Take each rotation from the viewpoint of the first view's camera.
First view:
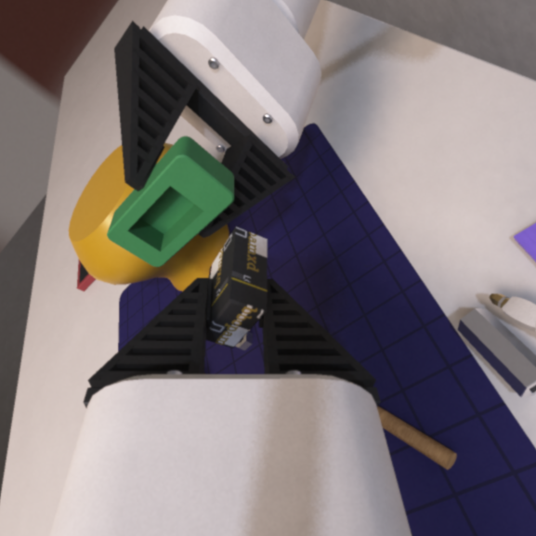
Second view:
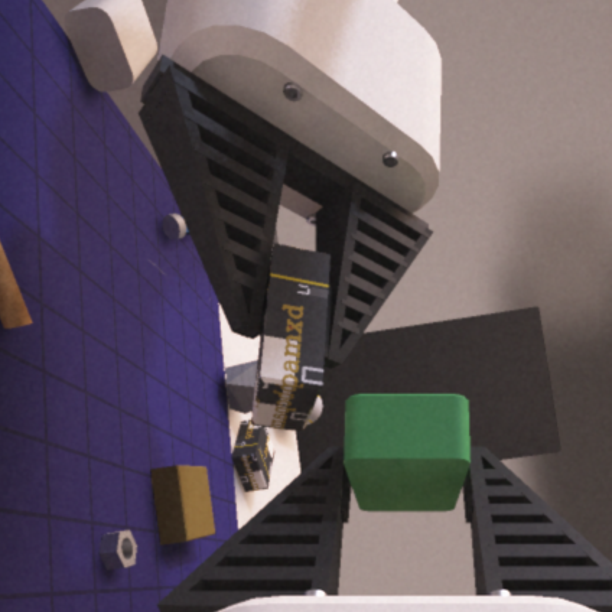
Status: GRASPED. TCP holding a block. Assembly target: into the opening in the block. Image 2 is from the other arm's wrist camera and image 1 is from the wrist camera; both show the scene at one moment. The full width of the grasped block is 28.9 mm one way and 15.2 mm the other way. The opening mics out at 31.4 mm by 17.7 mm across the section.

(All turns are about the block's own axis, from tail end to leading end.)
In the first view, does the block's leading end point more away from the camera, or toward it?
Away

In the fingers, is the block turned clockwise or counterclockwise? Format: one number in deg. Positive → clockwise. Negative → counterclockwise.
25

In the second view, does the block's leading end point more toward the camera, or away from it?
Toward

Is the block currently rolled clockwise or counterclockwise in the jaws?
Clockwise
